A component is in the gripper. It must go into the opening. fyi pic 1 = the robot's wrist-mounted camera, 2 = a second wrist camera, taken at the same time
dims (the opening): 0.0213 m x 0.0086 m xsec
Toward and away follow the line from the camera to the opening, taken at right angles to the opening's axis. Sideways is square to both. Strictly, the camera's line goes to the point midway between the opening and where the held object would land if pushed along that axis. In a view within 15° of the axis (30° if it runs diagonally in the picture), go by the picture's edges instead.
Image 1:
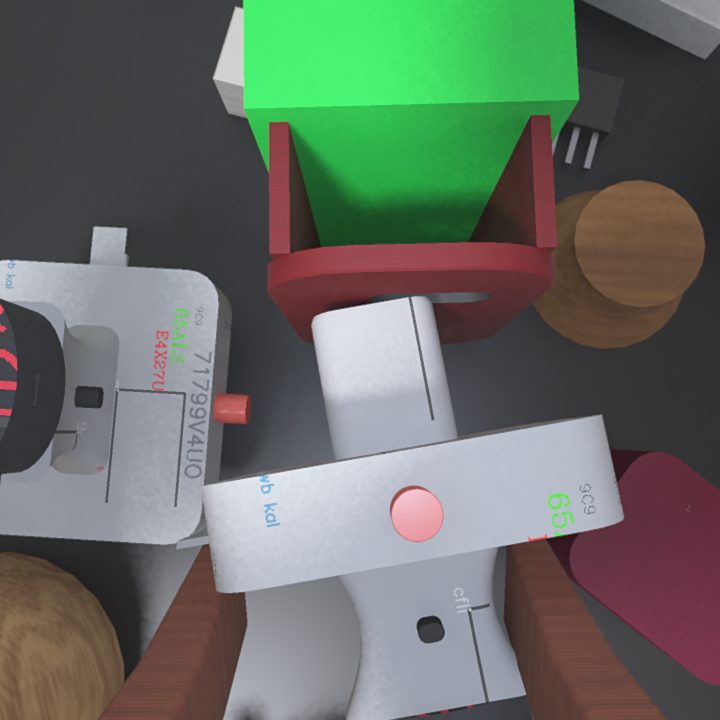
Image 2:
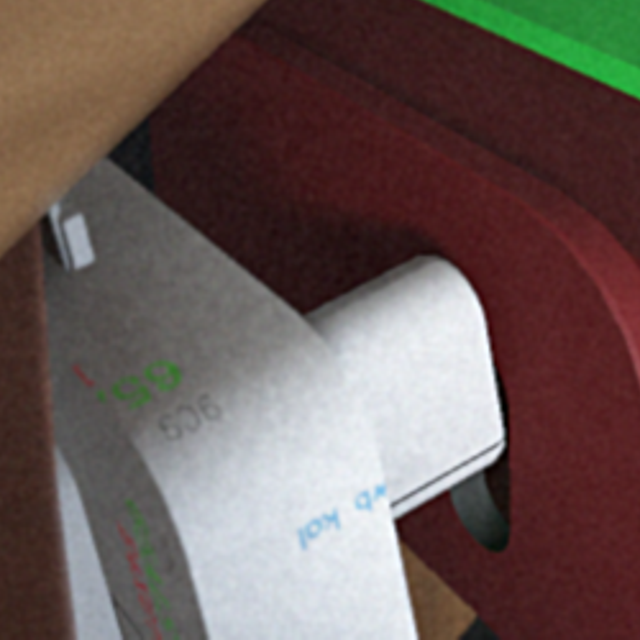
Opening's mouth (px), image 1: (429, 298)
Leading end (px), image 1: (370, 308)
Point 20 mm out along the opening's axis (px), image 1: (433, 414)
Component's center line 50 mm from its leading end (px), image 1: (424, 605)
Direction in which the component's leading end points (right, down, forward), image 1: [-0.17, -0.98, 0.11]
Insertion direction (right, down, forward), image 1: [-0.02, -0.99, 0.10]
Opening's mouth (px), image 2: (477, 446)
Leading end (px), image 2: (463, 355)
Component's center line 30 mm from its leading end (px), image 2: (168, 517)
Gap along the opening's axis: 1.6 mm
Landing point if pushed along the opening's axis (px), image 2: (478, 349)
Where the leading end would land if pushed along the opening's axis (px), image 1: (370, 299)
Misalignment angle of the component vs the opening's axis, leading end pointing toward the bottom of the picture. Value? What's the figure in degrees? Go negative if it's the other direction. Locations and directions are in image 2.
-7
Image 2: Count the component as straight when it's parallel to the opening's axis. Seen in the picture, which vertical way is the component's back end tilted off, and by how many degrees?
Down, 7°
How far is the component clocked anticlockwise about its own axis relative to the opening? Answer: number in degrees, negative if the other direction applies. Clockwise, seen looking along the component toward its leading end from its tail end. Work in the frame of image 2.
0
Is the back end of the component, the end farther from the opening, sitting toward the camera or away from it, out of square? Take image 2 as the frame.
Away from it
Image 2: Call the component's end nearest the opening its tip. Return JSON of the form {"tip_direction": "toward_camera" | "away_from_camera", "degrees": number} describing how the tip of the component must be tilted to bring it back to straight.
{"tip_direction": "away_from_camera", "degrees": 5}
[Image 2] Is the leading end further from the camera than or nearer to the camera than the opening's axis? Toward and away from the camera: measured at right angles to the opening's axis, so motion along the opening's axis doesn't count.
Nearer
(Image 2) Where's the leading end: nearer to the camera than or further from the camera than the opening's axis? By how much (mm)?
Nearer, 7.0 mm
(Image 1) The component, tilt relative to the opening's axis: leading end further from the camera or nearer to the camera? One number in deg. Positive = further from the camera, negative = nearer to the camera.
0
